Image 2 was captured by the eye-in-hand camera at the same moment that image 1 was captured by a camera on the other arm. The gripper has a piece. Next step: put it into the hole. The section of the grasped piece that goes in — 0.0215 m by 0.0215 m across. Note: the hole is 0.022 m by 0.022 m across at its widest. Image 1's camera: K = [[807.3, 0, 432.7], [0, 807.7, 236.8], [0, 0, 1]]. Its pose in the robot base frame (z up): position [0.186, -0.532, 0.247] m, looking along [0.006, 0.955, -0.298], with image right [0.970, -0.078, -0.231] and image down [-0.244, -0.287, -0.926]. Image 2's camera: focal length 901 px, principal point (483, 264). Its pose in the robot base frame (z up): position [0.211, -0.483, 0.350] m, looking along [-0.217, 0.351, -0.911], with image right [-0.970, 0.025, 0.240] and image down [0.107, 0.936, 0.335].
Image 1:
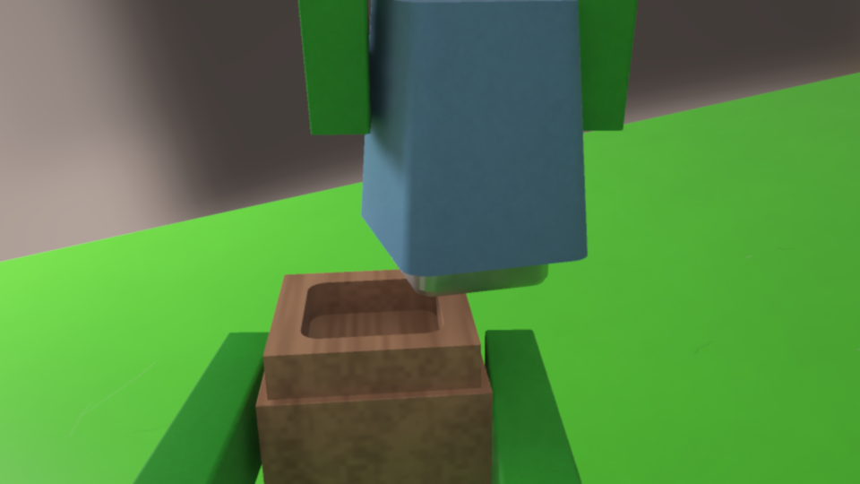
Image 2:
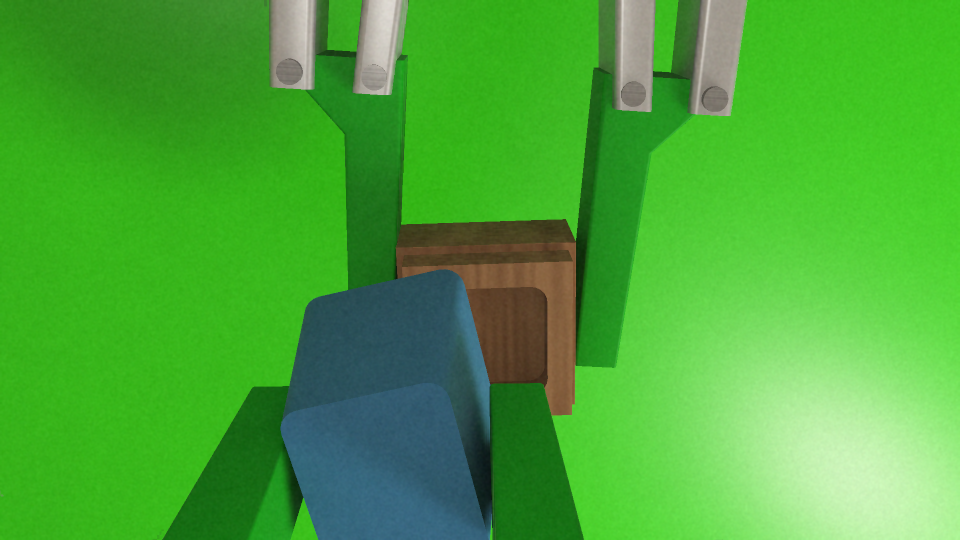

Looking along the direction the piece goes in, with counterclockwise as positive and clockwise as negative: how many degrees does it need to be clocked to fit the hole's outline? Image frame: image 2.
-12°
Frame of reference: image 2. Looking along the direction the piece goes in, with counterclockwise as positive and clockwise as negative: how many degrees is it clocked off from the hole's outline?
12°
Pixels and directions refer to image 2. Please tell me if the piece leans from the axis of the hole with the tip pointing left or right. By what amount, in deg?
1 degree right
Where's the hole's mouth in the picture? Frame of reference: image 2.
(489, 343)
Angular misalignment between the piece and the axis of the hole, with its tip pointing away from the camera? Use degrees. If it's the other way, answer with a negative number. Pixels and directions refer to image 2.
-1
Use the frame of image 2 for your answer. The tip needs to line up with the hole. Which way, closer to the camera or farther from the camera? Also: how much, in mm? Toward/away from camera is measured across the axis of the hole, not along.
0.8 mm closer
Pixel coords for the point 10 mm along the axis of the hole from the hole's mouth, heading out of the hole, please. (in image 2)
(491, 365)
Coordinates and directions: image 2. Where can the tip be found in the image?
(407, 358)
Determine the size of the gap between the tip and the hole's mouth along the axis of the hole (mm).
5.7
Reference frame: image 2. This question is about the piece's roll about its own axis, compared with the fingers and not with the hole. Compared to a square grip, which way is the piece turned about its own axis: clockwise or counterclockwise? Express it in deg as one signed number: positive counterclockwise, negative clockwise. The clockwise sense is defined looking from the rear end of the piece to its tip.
13
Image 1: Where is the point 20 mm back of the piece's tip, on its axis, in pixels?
(466, 146)
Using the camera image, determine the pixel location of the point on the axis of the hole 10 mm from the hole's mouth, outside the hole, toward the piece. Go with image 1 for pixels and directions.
(369, 248)
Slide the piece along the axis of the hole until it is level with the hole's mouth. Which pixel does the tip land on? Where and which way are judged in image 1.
(465, 301)
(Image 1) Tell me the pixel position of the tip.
(465, 268)
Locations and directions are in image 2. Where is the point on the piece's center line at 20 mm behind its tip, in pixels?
(399, 412)
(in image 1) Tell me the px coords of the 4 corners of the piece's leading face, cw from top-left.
(388, 254), (502, 243), (549, 283), (420, 298)
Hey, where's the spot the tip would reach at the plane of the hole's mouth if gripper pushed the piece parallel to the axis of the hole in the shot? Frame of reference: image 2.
(408, 346)
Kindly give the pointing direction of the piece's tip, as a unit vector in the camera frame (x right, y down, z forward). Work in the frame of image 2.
[-0.01, -0.33, 0.94]
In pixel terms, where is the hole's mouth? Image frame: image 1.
(372, 305)
